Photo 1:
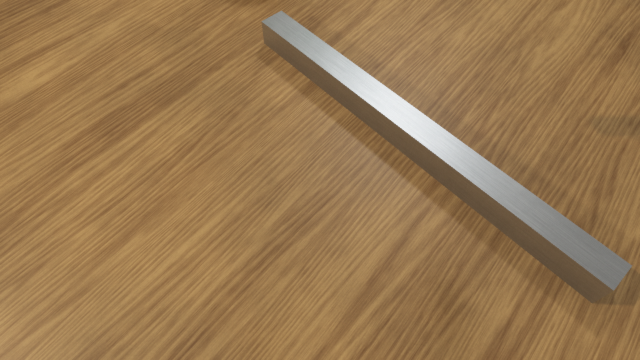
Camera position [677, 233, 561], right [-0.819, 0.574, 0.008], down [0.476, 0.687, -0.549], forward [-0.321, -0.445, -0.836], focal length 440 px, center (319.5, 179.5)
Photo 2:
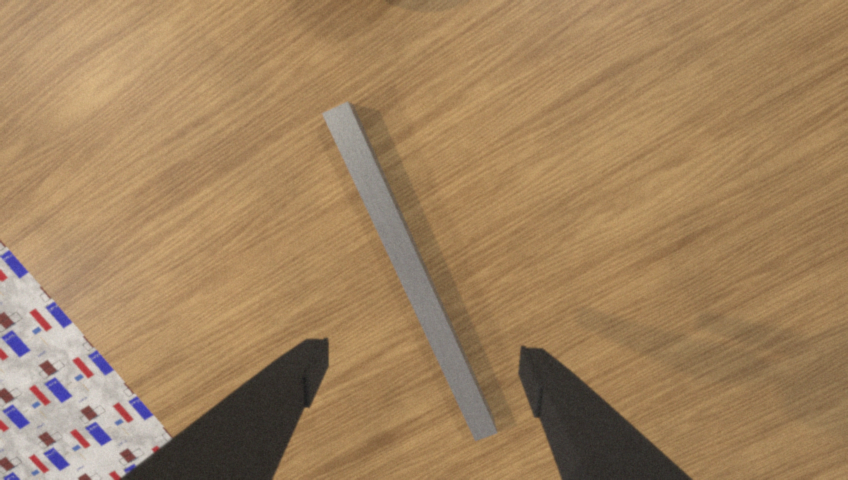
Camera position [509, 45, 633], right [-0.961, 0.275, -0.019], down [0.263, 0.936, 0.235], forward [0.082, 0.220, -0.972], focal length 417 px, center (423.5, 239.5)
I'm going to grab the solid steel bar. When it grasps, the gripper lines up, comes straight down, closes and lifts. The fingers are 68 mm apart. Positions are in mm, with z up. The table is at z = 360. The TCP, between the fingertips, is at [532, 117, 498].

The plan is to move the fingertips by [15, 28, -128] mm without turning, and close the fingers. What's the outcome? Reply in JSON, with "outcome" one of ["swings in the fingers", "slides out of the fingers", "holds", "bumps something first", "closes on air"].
{"outcome": "swings in the fingers"}

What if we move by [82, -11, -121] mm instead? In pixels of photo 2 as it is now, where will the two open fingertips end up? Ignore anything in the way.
[250, 275] and [354, 279]

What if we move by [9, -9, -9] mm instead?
[305, 324] and [486, 332]

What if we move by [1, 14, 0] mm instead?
[338, 385] and [524, 393]

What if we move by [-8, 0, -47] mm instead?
[370, 297] and [516, 303]

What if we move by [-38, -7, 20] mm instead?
[426, 333] and [653, 342]

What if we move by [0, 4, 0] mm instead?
[332, 361] and [521, 368]

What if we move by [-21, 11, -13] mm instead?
[395, 346] and [571, 354]
